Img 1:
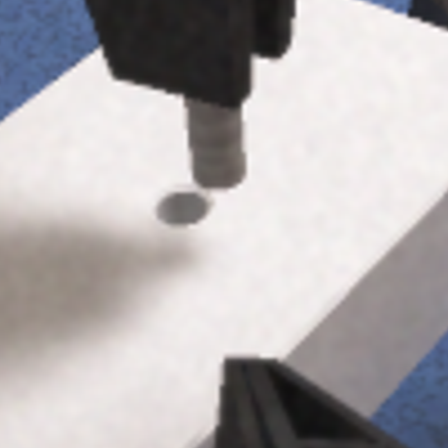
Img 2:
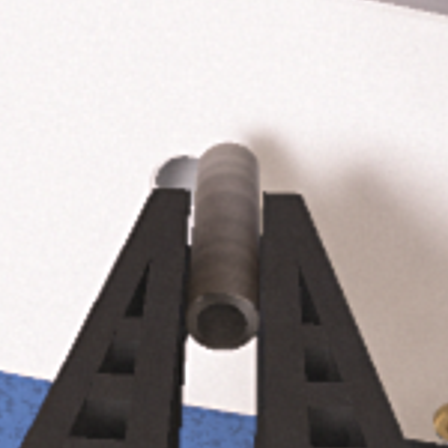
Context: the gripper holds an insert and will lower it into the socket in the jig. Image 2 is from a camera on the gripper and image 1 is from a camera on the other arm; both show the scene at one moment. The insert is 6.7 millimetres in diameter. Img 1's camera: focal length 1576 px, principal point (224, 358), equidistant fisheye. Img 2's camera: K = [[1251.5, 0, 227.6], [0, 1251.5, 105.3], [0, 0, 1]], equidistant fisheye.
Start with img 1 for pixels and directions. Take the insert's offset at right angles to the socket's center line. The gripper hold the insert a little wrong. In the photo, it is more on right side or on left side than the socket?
Right side
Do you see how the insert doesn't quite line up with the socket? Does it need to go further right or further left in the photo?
It needs to go further left.
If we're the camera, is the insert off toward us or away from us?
toward us
